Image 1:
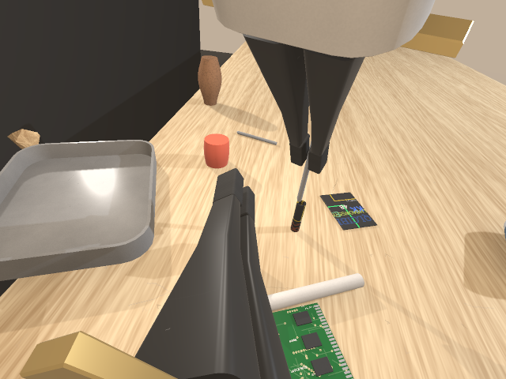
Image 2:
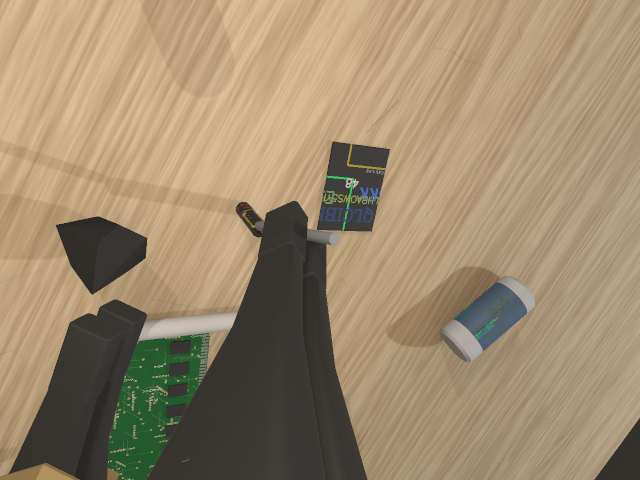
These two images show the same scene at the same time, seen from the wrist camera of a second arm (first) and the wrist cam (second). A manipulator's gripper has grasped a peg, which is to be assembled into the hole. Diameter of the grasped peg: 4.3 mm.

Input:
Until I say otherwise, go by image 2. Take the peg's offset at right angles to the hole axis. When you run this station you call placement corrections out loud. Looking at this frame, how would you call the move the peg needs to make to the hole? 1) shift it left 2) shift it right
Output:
2
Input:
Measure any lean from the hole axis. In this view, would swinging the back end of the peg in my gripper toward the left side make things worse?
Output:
No
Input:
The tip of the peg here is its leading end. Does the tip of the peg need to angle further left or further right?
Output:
Further right
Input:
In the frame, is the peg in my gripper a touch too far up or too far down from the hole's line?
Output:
up
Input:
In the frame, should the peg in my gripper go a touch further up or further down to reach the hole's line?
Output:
down
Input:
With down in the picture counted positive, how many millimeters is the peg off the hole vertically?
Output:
-2 mm
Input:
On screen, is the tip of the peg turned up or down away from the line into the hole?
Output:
down
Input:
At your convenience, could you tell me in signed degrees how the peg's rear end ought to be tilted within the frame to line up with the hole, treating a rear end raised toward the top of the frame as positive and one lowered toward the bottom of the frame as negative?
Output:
-13°
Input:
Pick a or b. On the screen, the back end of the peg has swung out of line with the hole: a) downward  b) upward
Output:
b
